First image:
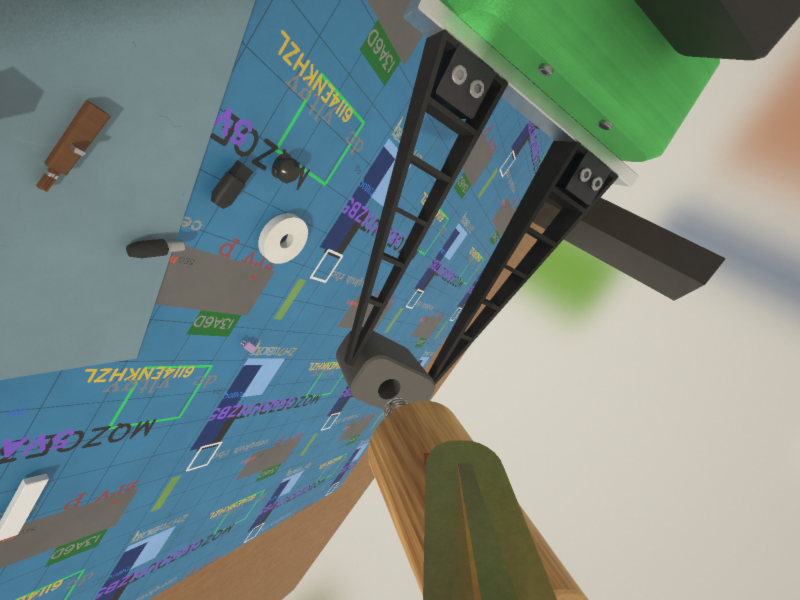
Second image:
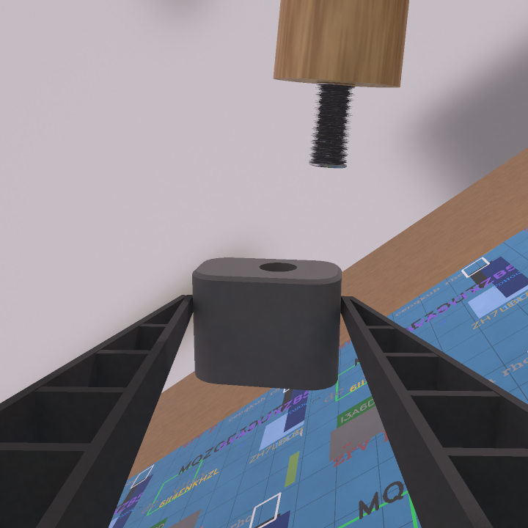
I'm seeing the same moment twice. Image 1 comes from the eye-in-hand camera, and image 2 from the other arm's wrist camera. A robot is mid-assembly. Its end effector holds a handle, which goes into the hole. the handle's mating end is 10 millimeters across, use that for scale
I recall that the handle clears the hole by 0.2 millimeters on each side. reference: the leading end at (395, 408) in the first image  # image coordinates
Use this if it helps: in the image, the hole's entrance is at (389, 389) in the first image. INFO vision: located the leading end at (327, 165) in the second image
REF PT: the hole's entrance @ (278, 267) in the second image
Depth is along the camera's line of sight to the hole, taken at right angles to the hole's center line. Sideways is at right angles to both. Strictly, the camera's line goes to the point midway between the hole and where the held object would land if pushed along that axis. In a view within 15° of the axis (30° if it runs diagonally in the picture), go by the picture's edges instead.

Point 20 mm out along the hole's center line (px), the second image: (278, 194)
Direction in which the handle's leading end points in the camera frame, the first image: [-0.31, -0.30, 0.90]
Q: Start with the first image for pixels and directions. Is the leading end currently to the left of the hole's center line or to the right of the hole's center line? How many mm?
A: Left, 2 mm
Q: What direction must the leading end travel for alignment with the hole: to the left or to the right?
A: Right
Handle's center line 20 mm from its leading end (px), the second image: (336, 82)
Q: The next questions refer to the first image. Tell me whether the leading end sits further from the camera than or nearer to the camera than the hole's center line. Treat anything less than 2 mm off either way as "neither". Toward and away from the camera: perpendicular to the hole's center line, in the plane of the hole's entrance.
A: Nearer
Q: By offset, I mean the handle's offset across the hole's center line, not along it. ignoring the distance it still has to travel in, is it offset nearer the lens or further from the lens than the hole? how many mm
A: nearer the lens, 14 mm
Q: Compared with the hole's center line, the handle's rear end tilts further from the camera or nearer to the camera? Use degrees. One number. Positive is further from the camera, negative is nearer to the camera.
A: -4.5
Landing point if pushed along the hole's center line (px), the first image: (372, 369)
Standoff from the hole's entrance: 28 mm
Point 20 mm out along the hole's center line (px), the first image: (406, 417)
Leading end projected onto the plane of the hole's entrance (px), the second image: (324, 273)
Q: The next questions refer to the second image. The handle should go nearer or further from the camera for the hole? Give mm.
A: Further, 6 mm.
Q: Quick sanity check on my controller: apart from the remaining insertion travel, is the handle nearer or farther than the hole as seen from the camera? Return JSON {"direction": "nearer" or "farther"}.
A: {"direction": "nearer"}
